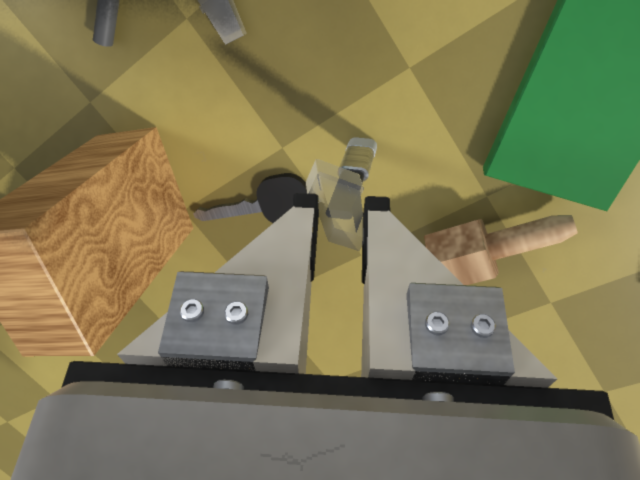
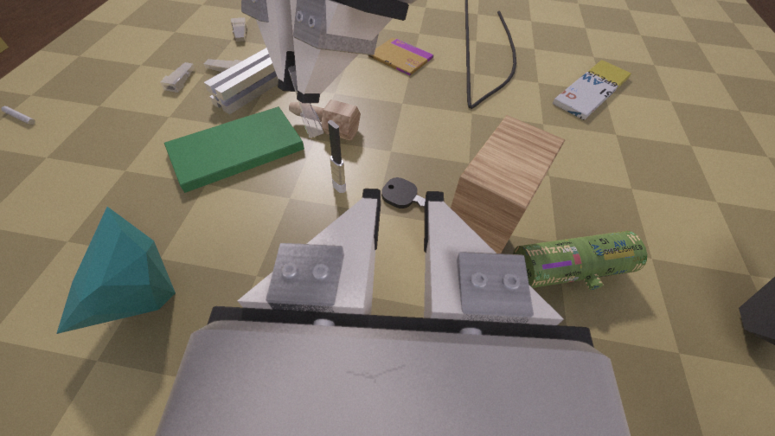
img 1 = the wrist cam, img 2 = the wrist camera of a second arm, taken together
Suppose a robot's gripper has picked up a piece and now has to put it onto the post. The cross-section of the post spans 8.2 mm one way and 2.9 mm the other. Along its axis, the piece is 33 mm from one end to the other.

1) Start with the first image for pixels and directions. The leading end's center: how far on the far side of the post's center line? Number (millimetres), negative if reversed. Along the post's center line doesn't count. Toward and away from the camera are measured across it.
-12.7
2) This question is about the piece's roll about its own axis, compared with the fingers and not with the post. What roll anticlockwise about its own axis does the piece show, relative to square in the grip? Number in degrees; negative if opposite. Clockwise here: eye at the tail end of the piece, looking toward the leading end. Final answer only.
-22
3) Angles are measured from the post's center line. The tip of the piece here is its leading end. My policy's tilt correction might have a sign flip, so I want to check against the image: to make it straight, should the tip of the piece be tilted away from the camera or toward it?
The tip should be tilted toward the camera.
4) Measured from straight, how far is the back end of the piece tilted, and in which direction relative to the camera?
7°, toward the camera
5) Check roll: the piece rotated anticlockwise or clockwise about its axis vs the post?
Clockwise
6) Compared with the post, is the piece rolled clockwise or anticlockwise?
Clockwise
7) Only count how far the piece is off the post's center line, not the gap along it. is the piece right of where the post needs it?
no
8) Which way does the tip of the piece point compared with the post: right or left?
Left
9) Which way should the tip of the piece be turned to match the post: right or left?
Right
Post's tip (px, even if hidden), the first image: (339, 214)
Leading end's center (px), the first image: (332, 178)
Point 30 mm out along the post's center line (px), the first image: (319, 273)
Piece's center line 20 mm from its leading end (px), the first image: (340, 211)
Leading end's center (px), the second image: (314, 130)
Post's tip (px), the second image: (333, 124)
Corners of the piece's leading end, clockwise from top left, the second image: (305, 127), (318, 123), (324, 133), (309, 138)
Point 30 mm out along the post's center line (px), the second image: (328, 76)
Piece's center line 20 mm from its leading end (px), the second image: (302, 95)
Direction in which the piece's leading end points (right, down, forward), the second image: [0.17, 0.71, 0.69]
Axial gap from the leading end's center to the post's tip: 4.2 mm
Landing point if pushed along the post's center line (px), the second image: (315, 136)
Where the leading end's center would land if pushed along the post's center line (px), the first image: (335, 172)
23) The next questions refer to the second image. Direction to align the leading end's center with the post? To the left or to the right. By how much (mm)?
10.6 mm right
